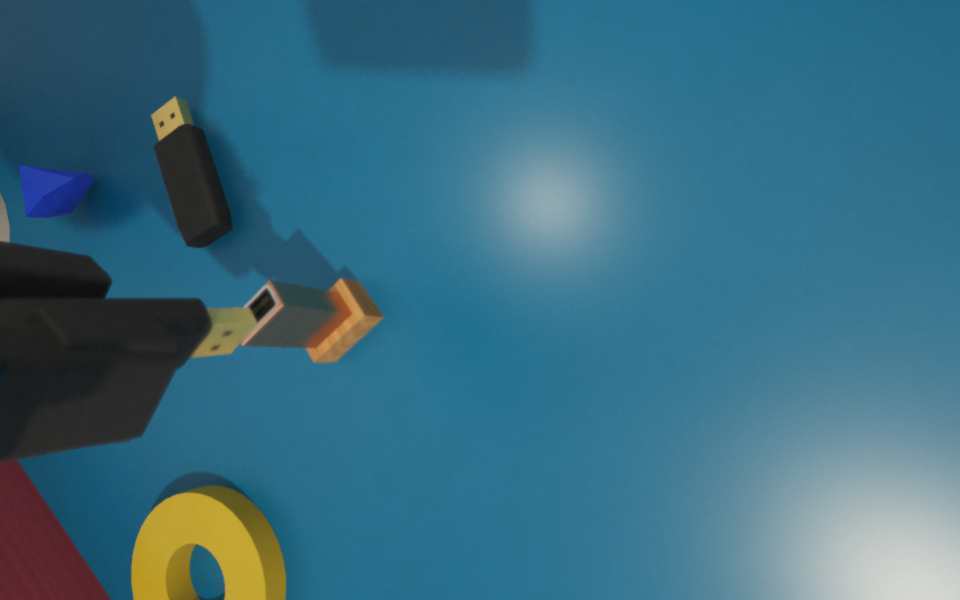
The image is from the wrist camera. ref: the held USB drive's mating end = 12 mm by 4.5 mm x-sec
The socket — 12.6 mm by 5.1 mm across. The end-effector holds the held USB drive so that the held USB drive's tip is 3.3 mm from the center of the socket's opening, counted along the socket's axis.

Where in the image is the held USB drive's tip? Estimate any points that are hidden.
(240, 330)
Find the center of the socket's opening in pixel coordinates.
(254, 312)
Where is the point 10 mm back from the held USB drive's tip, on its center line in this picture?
(198, 333)
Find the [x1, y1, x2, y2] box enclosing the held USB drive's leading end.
[223, 306, 258, 354]
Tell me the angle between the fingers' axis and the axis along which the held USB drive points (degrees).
9°
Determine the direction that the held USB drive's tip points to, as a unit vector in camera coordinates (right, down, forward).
[0.50, -0.01, 0.86]
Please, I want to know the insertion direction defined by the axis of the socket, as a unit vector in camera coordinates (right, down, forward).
[0.40, 0.10, 0.91]
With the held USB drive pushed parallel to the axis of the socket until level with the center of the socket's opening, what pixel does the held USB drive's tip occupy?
(251, 331)
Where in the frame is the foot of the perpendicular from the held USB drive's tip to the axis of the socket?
(243, 311)
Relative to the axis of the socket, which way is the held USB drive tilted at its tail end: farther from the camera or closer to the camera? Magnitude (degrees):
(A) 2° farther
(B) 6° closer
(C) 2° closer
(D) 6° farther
D
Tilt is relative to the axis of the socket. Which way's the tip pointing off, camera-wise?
Toward the camera.
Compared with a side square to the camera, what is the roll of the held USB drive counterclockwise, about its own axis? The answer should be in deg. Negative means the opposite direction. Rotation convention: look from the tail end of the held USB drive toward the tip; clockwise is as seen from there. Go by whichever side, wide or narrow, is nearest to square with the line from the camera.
34
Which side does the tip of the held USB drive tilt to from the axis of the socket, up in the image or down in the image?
up
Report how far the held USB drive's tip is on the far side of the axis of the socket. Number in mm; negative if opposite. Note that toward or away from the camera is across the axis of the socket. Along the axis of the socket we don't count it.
0.2
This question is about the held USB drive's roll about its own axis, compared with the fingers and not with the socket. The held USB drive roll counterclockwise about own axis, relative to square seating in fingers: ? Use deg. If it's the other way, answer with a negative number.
-22
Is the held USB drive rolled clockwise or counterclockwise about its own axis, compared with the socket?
clockwise
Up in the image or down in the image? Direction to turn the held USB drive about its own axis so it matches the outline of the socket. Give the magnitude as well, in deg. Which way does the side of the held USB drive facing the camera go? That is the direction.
up, 2°
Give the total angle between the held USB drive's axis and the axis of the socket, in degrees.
9°
